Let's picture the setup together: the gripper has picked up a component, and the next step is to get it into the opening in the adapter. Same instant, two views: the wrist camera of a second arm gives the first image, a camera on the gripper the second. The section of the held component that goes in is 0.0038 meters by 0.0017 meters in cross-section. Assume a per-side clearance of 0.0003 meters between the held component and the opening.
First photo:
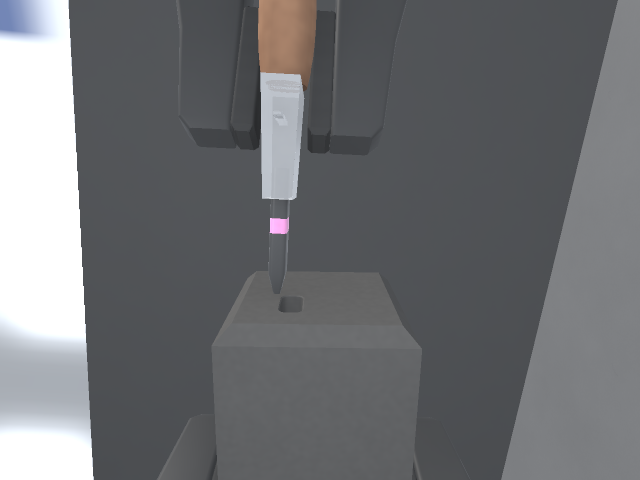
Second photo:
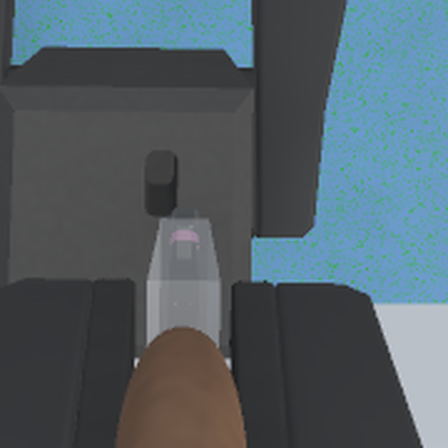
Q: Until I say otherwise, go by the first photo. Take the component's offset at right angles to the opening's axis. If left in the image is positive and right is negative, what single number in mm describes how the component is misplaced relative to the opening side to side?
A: +1 mm
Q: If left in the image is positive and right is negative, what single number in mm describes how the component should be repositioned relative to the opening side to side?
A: -1 mm
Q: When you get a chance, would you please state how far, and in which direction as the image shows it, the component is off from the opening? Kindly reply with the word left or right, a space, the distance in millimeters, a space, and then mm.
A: left 1 mm
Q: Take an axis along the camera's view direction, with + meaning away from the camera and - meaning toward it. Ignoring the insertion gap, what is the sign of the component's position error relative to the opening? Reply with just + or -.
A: +
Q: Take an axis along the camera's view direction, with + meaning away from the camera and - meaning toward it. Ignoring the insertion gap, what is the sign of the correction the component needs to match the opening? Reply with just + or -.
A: -
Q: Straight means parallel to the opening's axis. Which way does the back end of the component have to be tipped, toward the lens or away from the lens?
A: Toward the lens
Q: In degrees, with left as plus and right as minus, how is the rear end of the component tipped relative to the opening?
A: -2°
